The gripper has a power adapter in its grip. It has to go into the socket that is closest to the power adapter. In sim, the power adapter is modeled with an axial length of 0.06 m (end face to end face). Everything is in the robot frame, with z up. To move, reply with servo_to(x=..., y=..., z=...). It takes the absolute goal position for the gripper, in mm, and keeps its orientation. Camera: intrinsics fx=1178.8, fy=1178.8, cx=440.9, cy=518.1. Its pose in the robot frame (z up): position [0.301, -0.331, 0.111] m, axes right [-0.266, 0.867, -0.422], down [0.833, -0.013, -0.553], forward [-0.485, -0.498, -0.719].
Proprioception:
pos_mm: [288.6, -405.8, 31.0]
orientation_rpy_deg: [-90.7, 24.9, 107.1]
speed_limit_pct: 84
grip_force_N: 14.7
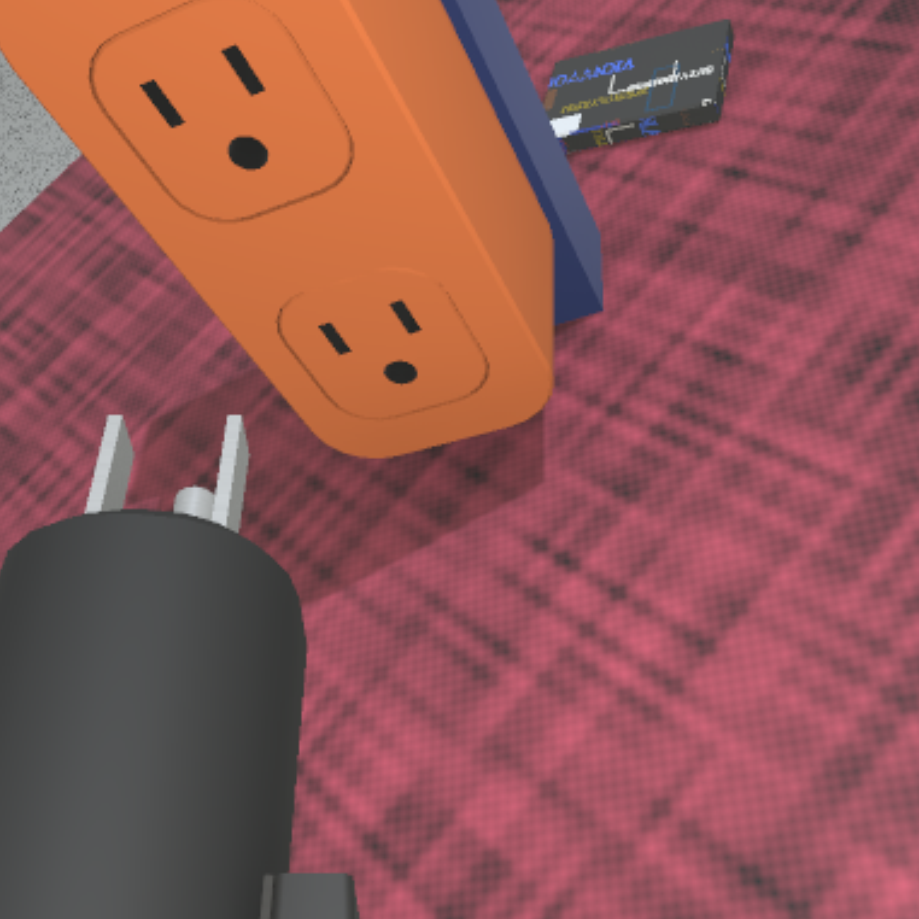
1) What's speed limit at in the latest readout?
84%

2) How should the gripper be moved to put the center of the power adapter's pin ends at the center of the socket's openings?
servo_to(x=237.1, y=-418.4, z=39.1)
